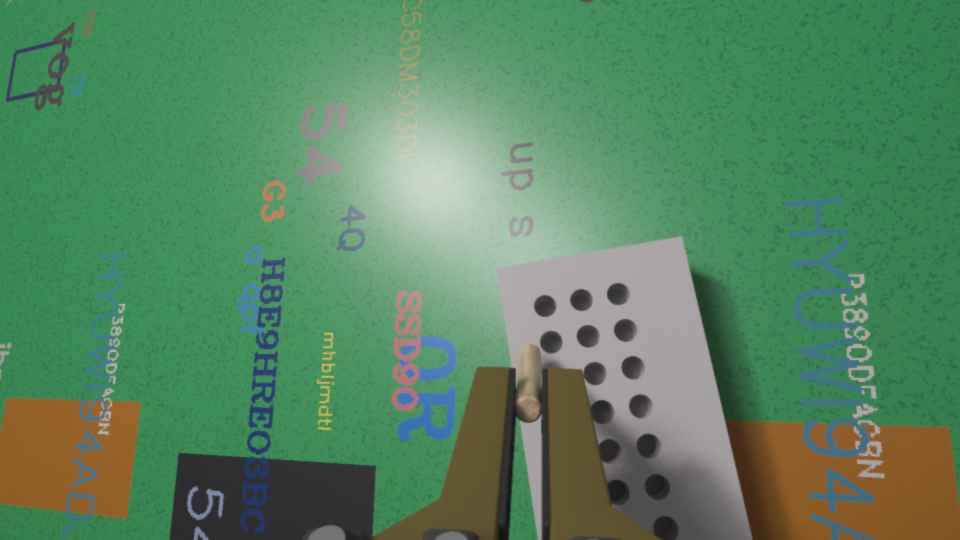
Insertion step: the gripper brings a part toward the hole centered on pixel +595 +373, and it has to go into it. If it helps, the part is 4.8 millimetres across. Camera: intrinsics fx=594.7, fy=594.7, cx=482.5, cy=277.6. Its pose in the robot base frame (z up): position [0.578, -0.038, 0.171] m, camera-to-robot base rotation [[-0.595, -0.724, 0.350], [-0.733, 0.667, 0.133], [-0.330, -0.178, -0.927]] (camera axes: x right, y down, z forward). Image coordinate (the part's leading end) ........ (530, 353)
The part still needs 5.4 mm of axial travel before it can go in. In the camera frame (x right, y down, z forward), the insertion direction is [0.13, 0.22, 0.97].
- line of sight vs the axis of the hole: 5°
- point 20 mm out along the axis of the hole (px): (600, 367)
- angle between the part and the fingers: 18°
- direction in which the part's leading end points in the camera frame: [0.09, -0.13, 0.99]

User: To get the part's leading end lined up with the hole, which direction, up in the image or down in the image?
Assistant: down

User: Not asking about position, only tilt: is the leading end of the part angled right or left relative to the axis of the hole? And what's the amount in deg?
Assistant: left, 2°

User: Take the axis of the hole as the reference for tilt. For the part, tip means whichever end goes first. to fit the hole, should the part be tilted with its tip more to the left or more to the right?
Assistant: right

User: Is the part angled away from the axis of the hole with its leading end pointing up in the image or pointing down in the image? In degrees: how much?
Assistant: up, 20°

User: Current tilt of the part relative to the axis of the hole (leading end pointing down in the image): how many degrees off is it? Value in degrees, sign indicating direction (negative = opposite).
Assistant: -20

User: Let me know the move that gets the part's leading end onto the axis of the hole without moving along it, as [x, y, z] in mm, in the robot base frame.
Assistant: [-12.6, -8.7, -3.0]

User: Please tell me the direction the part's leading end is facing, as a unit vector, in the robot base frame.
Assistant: [0.38, -0.02, -0.92]

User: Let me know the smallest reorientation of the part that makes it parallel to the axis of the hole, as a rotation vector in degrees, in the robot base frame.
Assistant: [11, 16, 4]
